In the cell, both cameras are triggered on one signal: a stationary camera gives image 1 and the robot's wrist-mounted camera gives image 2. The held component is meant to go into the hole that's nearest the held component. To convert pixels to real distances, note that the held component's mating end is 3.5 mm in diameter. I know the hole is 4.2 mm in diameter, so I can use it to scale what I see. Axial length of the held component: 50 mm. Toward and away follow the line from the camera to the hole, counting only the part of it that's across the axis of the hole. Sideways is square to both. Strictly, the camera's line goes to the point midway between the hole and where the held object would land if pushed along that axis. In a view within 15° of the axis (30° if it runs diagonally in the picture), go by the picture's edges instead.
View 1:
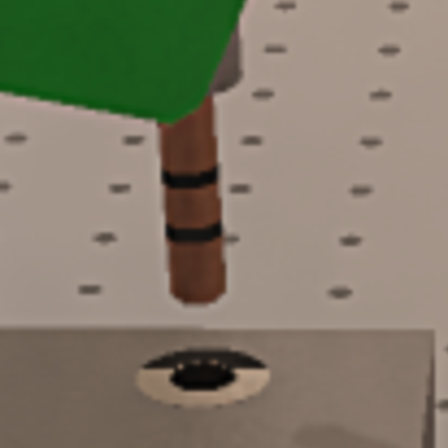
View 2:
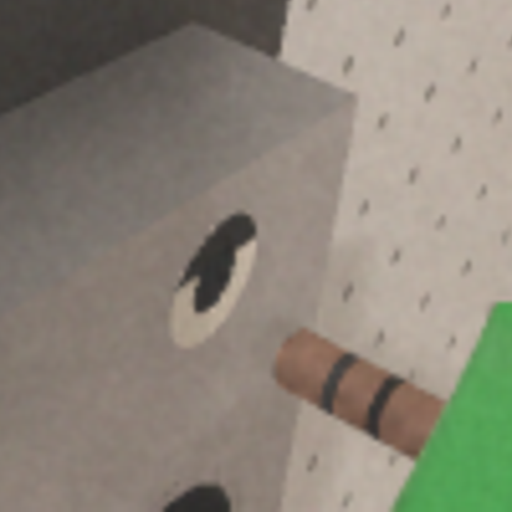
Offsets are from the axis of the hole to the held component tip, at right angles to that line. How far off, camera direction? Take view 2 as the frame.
1.6 mm too far from the camera.
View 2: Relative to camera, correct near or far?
Near
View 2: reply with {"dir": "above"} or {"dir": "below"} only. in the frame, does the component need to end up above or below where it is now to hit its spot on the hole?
{"dir": "above"}
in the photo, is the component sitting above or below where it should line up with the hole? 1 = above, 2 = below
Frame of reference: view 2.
2
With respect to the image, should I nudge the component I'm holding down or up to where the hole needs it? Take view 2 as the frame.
up
